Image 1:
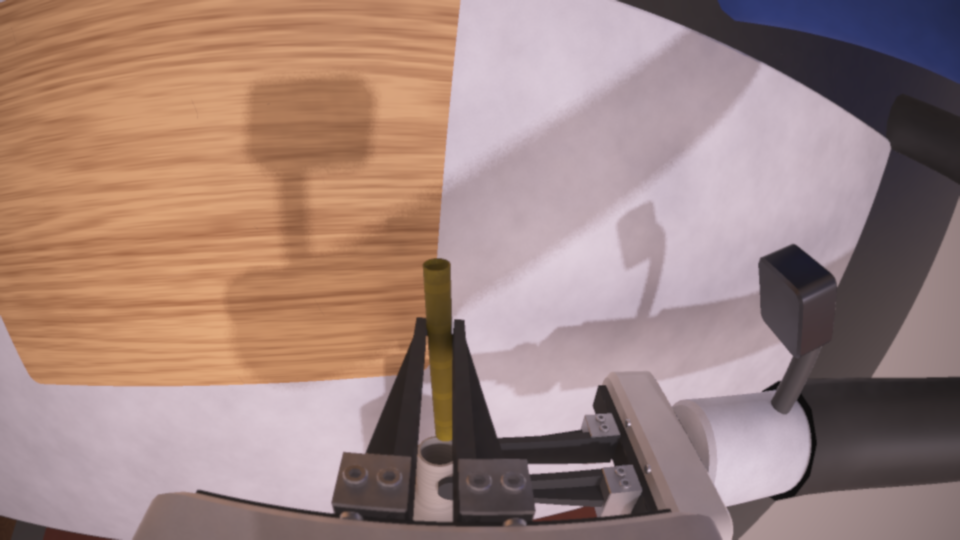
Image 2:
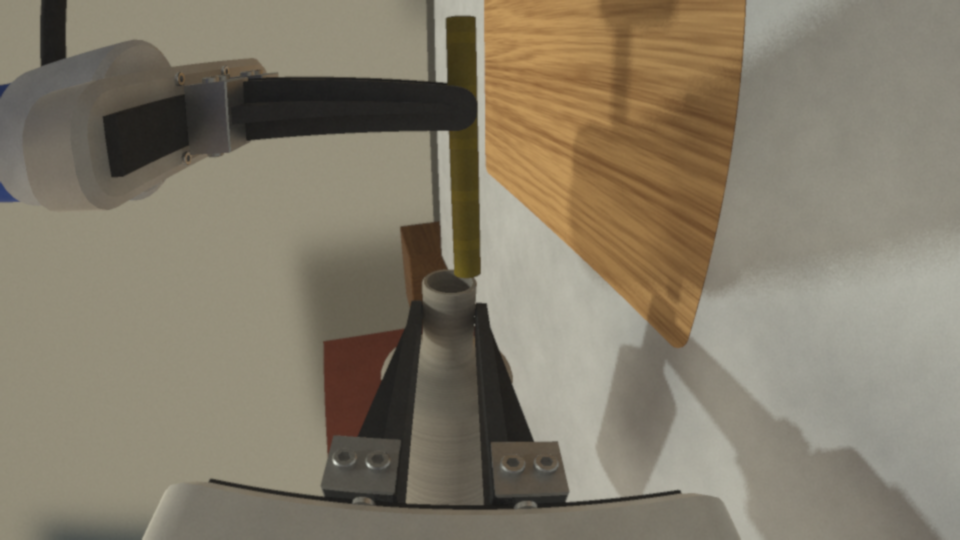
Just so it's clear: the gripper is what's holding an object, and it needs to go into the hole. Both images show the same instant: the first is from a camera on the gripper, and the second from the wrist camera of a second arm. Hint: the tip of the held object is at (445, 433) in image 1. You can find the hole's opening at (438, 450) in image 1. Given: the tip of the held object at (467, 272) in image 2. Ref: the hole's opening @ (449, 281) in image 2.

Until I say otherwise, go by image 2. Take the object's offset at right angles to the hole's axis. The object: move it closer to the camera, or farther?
Farther

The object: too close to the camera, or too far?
Too close

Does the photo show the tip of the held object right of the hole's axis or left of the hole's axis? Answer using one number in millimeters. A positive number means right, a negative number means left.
6.7

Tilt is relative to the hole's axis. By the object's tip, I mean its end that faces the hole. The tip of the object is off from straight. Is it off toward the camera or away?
toward

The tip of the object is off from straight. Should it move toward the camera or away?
away

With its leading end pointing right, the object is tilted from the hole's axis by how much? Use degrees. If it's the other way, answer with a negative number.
4
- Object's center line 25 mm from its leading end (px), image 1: (443, 398)
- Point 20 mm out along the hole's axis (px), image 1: (440, 422)
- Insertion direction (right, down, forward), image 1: [-0.08, 0.90, 0.42]
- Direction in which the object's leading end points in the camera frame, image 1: [-0.01, 0.87, 0.49]
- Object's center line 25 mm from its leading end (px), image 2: (465, 209)
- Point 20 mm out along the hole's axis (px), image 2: (451, 234)
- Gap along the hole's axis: 5.6 mm
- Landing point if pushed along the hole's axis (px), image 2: (466, 285)
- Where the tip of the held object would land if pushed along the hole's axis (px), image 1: (445, 441)

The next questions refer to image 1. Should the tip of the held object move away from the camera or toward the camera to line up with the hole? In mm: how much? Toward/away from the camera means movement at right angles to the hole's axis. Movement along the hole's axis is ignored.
Toward, 6.7 mm

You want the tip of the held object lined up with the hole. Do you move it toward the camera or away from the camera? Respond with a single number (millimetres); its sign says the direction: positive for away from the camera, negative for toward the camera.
-6.7
